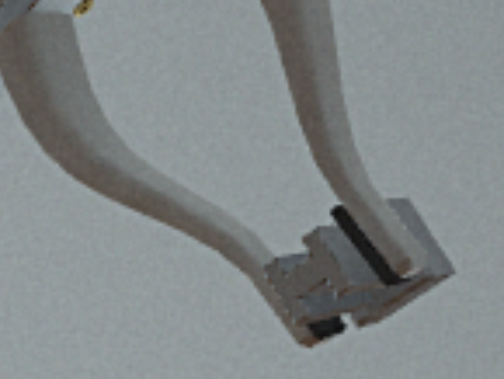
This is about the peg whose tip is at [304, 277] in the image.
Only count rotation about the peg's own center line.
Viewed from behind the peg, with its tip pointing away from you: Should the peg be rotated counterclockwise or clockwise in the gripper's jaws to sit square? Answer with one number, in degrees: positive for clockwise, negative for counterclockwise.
4
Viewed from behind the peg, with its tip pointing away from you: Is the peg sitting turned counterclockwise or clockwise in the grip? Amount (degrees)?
Counterclockwise, 4°
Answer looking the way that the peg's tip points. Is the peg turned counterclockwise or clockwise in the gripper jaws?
Counterclockwise
